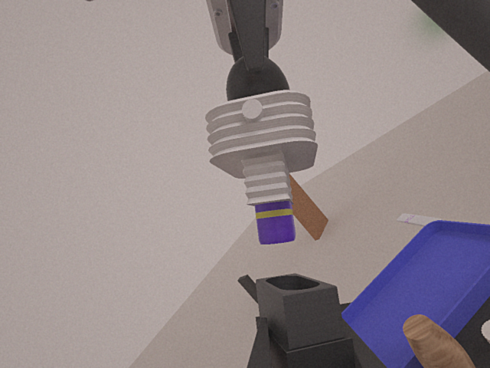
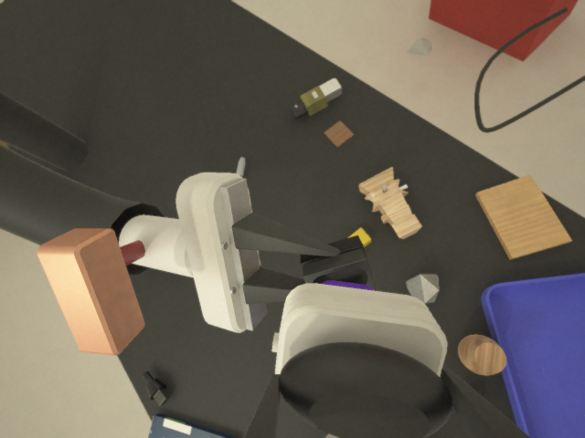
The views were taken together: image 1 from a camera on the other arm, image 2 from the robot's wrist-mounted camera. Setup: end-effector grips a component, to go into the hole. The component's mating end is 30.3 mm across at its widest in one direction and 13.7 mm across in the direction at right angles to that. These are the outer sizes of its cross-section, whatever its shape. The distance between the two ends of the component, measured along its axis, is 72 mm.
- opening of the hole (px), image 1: (290, 281)
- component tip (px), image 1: (279, 240)
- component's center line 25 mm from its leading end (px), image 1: (270, 180)
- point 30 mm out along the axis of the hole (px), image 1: (280, 205)
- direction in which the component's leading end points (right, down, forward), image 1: [0.12, 0.98, -0.16]
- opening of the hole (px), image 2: (339, 283)
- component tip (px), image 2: (346, 294)
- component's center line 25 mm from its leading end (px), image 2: (351, 323)
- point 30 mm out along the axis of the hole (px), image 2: (346, 313)
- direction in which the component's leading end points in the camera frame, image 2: [0.06, -0.25, 0.97]
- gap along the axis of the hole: 16.0 mm
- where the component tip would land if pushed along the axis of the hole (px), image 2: (342, 279)
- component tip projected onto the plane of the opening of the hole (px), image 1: (284, 281)

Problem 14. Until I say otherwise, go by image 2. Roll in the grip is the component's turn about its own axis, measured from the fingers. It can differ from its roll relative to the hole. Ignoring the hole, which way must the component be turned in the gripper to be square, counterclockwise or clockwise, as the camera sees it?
It must be turned counterclockwise in the gripper.

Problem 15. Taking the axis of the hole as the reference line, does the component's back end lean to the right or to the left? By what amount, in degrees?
left, 2°

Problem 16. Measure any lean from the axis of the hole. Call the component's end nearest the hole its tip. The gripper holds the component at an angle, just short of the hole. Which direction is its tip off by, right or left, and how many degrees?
Right, 2 degrees

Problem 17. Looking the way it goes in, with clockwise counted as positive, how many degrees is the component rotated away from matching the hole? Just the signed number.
+24

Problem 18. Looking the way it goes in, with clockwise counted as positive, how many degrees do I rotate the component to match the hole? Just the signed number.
-24

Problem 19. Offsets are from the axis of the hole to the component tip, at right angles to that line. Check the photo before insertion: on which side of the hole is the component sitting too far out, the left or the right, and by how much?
The right, 2.1 mm

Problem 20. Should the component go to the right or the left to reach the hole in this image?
The left

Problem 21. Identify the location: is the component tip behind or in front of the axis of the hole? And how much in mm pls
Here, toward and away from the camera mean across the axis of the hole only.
in front, 1.8 mm

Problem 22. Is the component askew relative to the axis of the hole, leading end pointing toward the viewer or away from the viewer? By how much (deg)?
away, 1°

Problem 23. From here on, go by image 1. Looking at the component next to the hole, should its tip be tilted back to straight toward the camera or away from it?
Its tip should be tilted back toward the camera.
